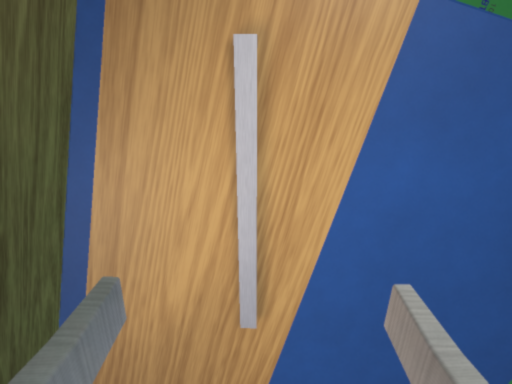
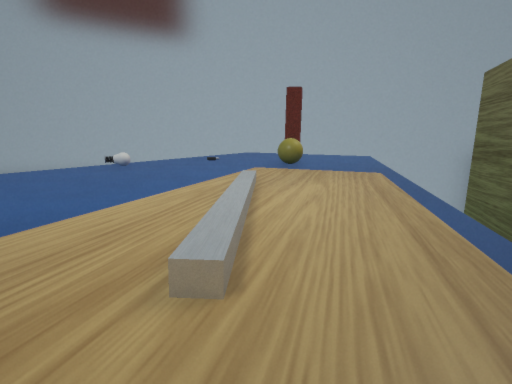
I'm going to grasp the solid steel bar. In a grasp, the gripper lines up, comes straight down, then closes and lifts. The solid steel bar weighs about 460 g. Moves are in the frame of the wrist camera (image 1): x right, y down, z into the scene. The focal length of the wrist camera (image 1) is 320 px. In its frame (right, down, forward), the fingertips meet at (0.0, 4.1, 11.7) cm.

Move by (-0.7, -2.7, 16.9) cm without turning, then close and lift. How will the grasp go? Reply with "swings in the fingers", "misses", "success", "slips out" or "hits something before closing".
success

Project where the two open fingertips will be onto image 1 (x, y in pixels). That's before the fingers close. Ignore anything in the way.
(193, 206) and (301, 208)

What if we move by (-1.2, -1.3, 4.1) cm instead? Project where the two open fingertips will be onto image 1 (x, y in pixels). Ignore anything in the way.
(133, 244) and (329, 249)

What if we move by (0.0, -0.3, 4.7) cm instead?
(160, 262) and (350, 267)

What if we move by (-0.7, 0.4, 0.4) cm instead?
(108, 307) and (365, 314)

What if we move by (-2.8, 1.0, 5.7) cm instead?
(115, 283) and (293, 288)

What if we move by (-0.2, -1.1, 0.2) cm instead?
(119, 266) and (379, 273)

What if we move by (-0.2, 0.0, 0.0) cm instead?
(116, 299) and (381, 306)
